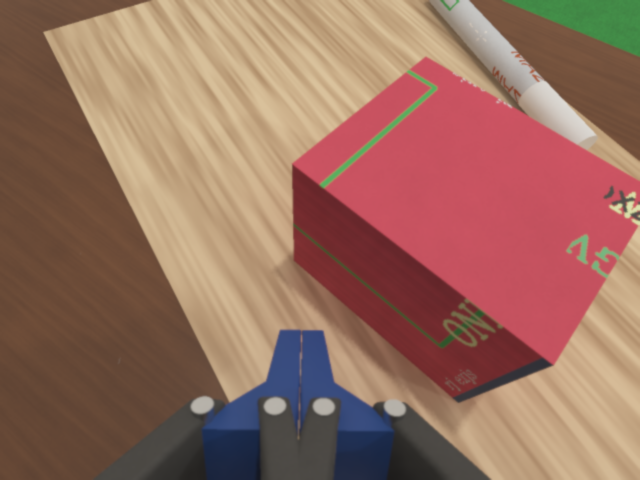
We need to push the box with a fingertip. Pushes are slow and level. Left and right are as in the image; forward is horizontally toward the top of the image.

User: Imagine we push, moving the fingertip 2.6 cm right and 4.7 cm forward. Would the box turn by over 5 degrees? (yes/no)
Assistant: yes
